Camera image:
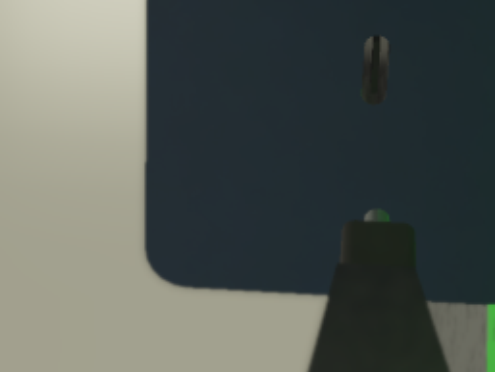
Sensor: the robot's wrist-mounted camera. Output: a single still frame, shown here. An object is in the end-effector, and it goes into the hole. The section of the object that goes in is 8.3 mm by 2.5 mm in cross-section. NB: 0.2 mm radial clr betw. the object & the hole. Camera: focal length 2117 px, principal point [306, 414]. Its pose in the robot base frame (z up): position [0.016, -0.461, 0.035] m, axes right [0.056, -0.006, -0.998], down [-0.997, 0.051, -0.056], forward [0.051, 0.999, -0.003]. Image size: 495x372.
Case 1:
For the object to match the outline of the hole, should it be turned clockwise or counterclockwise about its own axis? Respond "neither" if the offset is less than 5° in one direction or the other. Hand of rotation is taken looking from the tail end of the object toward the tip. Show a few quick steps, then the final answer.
Across its tip, its midline runs from [362, 243] to [387, 244]
Matched to the hole, that would run from [362, 243] to [387, 244]
So it's rolled about 0°
=> neither

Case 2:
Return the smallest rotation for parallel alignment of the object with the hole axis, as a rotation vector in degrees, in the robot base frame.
[0, 0, 0]

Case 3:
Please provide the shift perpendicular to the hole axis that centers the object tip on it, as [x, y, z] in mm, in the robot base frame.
[0.0, 0.0, 0.0]

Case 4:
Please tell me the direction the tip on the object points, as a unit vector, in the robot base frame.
[0.60, 0.80, 0.00]

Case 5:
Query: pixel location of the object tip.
[375, 244]

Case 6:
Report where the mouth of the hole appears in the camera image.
[375, 70]

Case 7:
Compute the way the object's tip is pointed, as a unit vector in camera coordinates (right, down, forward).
[0.03, -0.56, 0.83]

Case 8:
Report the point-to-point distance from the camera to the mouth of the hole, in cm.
24.9 cm

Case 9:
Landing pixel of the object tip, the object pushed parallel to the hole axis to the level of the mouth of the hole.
[375, 70]
